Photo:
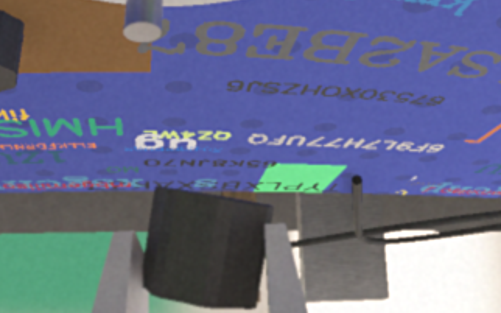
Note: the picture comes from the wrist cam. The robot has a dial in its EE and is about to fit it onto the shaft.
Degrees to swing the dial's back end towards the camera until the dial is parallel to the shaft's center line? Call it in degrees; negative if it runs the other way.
+18
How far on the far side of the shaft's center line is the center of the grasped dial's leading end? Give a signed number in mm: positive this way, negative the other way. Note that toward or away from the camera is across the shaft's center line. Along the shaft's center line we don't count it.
+18.1
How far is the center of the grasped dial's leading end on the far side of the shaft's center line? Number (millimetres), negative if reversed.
+18.1
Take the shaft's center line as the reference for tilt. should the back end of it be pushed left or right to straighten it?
right
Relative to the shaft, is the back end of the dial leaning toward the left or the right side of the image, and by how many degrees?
Toward the left side, 10 degrees
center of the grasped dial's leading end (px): (216, 195)
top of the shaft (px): (142, 32)
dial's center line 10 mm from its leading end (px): (207, 245)
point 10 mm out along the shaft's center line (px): (139, 80)
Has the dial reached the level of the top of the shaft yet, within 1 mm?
no
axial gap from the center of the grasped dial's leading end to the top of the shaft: 25.9 mm
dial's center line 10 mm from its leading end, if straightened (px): (217, 245)
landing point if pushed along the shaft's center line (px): (215, 78)
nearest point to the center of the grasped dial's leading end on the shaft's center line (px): (135, 166)
